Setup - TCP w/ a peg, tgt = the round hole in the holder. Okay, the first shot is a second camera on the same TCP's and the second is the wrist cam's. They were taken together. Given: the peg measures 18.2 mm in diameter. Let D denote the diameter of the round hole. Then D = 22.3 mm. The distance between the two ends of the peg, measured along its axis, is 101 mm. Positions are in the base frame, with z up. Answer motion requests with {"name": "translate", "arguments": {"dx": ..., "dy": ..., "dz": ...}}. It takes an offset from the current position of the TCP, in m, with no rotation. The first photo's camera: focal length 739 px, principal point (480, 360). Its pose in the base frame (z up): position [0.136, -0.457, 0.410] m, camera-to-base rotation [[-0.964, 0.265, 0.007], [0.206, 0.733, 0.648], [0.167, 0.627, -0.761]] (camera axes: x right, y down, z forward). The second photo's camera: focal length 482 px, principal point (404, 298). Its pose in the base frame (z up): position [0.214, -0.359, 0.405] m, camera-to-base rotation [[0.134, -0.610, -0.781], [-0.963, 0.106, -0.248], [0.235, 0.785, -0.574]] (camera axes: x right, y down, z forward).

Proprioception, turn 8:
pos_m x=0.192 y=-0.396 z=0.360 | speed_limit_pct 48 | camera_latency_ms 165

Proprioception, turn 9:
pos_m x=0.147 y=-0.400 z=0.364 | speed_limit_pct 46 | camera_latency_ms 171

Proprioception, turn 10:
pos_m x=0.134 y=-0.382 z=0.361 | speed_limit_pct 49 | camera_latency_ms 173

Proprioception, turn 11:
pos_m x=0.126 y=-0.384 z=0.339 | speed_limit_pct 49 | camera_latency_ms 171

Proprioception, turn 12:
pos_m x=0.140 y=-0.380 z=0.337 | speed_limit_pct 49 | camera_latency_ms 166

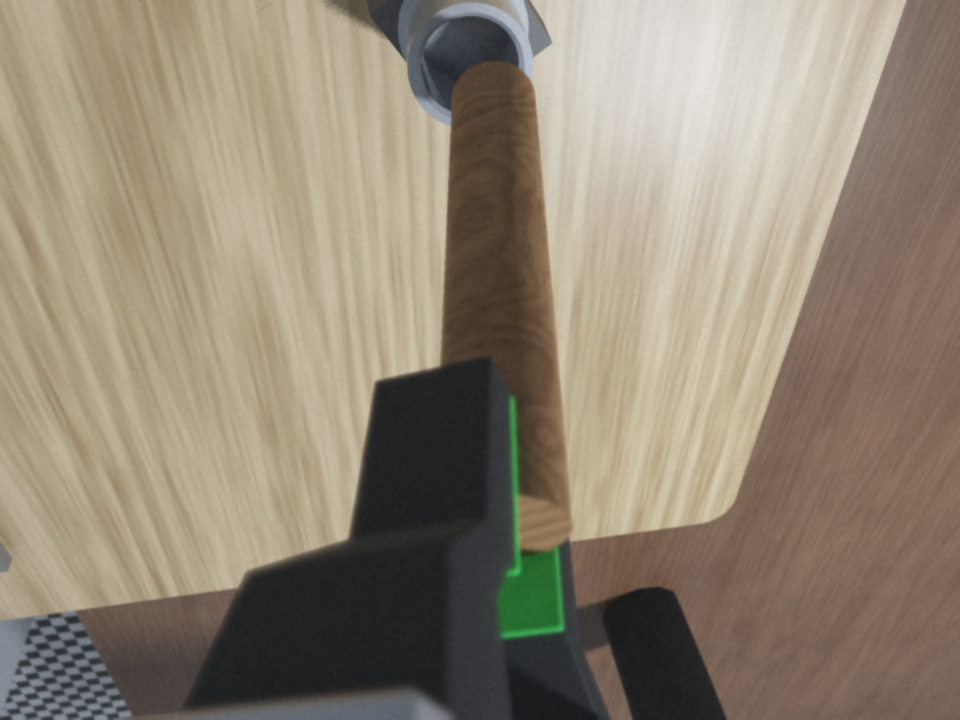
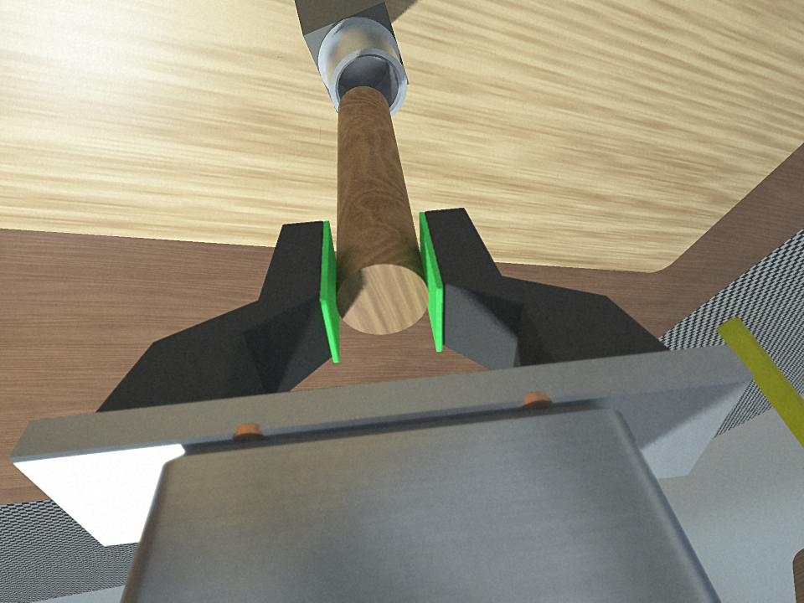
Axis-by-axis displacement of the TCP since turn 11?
x=0.014 y=0.004 z=-0.002
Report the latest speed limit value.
49%
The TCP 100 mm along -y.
{"name": "translate", "arguments": {"dx": 0.000, "dy": -0.100, "dz": 0.000}}
